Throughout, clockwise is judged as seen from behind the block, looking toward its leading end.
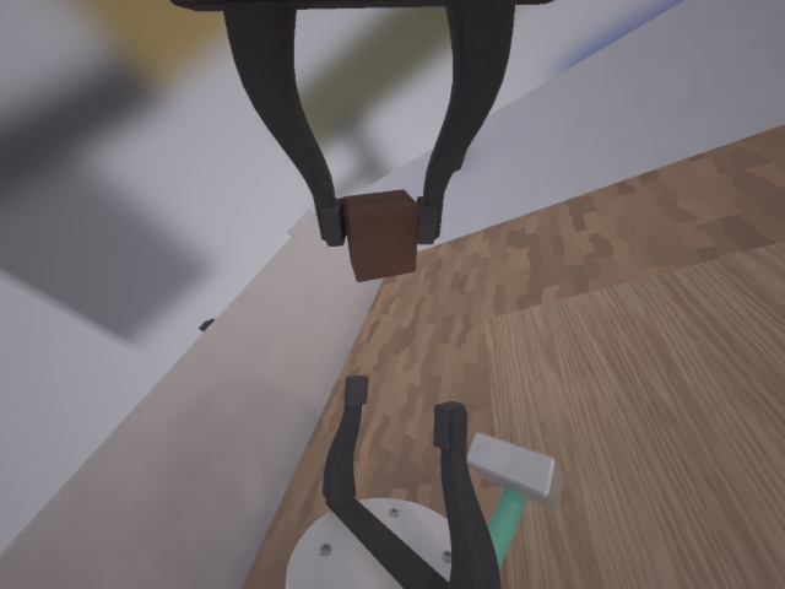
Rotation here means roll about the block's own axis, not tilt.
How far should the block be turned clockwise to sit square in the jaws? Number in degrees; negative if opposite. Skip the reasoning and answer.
+16
